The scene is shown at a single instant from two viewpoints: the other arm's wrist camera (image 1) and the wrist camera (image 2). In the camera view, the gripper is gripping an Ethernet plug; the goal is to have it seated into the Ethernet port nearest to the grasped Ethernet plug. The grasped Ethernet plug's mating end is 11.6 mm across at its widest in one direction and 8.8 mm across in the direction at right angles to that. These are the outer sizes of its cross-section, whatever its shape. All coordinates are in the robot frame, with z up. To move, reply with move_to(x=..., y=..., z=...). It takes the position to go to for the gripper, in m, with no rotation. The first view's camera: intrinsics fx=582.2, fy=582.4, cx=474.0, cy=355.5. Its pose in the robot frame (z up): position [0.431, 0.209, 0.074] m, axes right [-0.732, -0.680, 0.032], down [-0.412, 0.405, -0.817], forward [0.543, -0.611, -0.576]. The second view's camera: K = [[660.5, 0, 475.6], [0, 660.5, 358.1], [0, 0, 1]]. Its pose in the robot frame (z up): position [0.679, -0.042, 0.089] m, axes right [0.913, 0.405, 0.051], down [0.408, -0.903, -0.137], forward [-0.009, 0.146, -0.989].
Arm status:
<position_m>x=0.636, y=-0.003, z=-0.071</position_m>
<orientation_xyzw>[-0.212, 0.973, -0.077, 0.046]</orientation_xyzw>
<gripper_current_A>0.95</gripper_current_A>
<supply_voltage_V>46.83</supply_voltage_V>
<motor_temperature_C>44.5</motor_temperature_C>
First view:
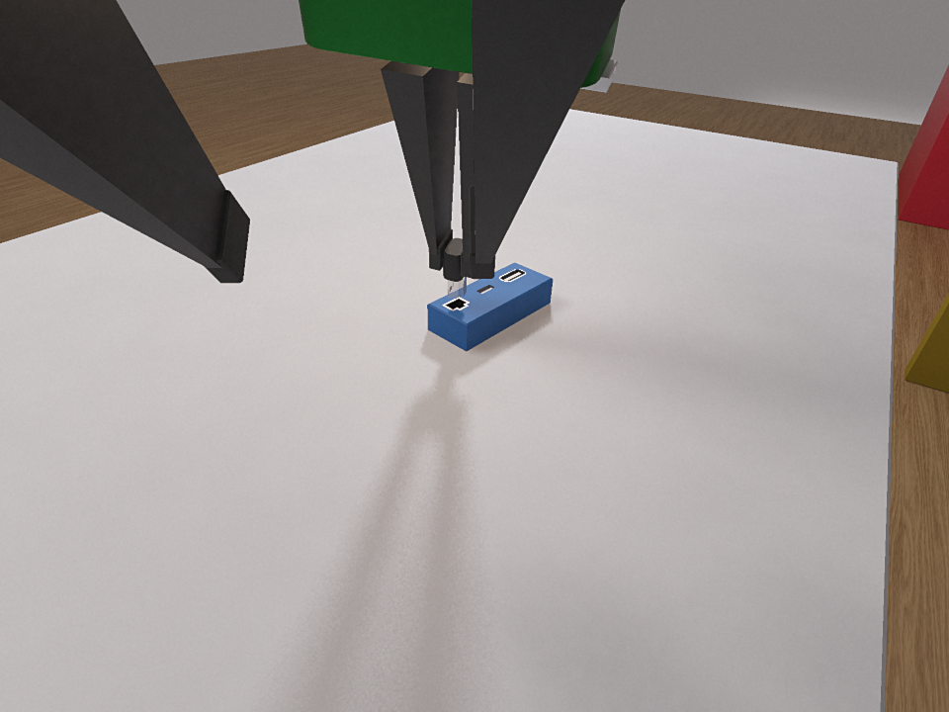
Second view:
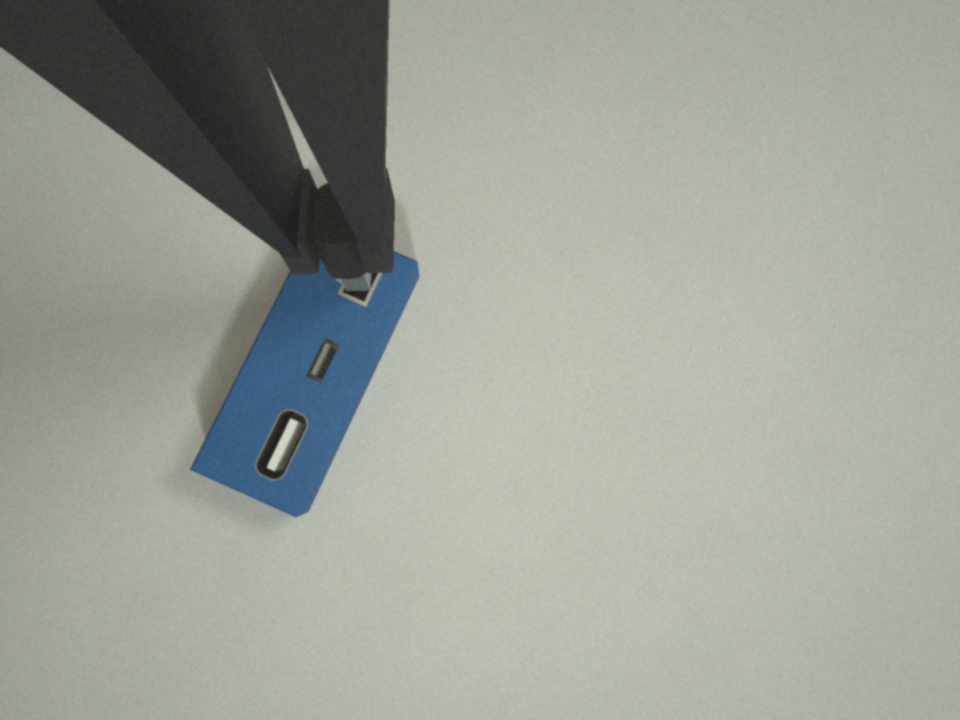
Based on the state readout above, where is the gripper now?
x=0.636, y=-0.003, z=-0.071

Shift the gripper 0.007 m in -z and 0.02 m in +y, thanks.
move_to(x=0.636, y=0.017, z=-0.078)

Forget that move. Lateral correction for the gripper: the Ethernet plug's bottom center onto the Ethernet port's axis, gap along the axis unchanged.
move_to(x=0.636, y=-0.003, z=-0.071)
